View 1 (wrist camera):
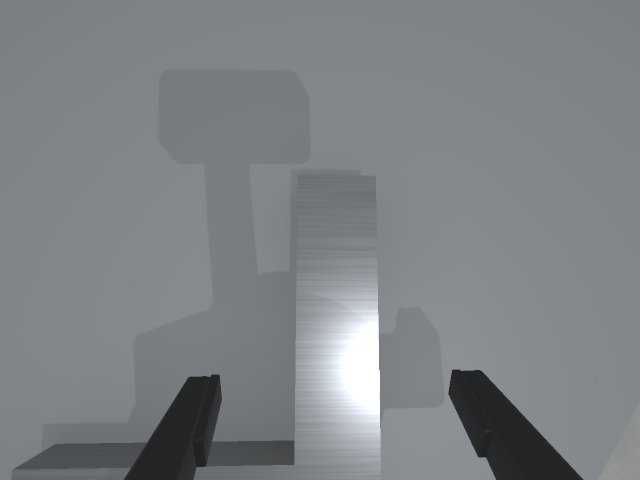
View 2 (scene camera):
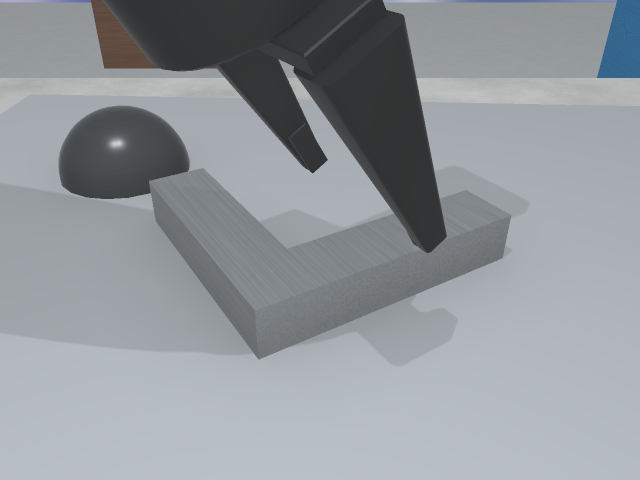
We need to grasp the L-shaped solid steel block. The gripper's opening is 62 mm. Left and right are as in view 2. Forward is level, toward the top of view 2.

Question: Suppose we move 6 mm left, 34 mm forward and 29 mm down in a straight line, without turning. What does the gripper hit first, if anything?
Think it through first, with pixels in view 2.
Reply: Path of the gripper's tip: (366, 197) to (343, 218)
Height above the table: 41 mm to 12 mm
After 28 mm, a finger hits the L-shaped solid steel block at (394, 254).
Answer: The L-shaped solid steel block
